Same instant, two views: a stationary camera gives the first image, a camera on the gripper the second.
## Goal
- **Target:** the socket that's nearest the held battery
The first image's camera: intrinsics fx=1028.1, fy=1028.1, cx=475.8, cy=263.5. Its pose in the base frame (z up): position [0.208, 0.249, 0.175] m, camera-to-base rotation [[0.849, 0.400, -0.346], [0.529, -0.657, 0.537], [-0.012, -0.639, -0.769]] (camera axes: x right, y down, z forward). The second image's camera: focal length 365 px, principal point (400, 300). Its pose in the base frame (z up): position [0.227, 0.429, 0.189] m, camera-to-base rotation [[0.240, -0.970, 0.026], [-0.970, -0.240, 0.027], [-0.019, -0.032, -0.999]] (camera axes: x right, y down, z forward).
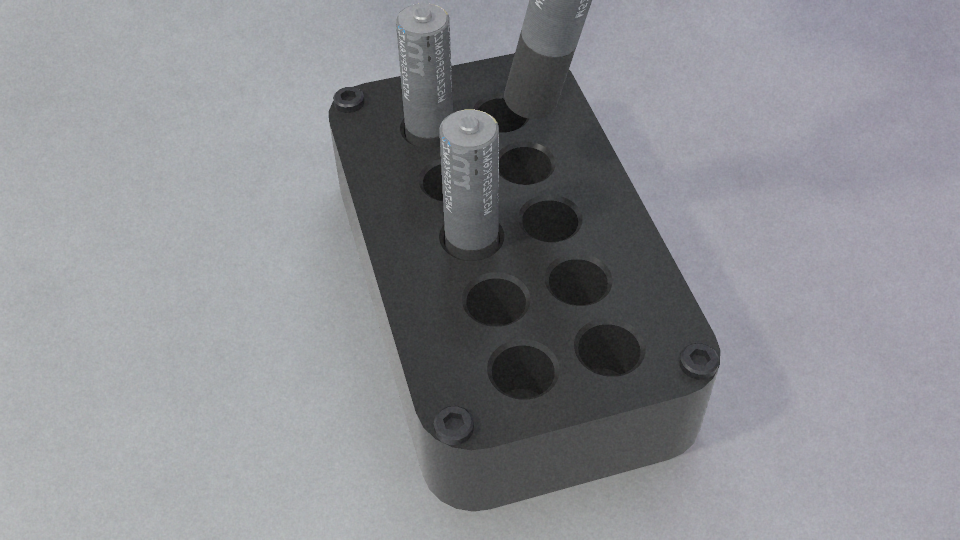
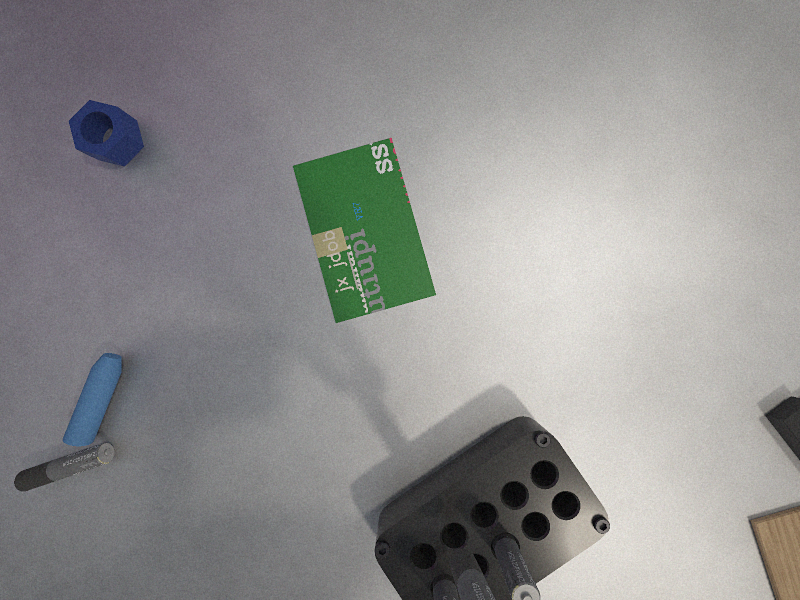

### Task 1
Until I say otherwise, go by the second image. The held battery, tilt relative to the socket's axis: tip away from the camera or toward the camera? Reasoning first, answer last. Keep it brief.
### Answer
If it were straight, the held battery would be seen about 34° from end-on
It's seen about 24° from end-on
Its tail end leans 34 - 24 = 10° toward the camera, so its tip points away from the camera
Answer: Away
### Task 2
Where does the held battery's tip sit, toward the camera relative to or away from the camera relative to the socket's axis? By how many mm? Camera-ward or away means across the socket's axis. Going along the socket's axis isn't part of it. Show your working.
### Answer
The second image: tip at (462, 563), socket at (454, 536)
The first image: tip at (530, 100), socket at (524, 162)
Let g be the gap along the axis, d the offset away from the second image's camera, and s the offset to the right in the second image
s ≈ 1.2 mm
In the second image it looks 9.0 mm out along the axis: 0.52 g + 0.85 d = 9.0
In the first image it looks 12.2 mm out along the axis: 0.71 g + 0.03 d - 0.7 s = 12.2
Solving: g = 18.4 mm, d = -0.7 mm
Answer: Toward, 0.7 mm
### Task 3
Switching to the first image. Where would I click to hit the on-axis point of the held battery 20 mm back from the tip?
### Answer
(553, 24)
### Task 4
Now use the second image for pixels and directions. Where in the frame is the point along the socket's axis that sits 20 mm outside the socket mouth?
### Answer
(460, 568)
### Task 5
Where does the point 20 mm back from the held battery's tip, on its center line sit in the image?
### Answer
(473, 590)
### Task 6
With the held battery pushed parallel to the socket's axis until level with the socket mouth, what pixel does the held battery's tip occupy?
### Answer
(456, 534)
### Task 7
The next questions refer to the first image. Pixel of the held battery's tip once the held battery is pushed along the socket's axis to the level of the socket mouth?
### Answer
(527, 166)
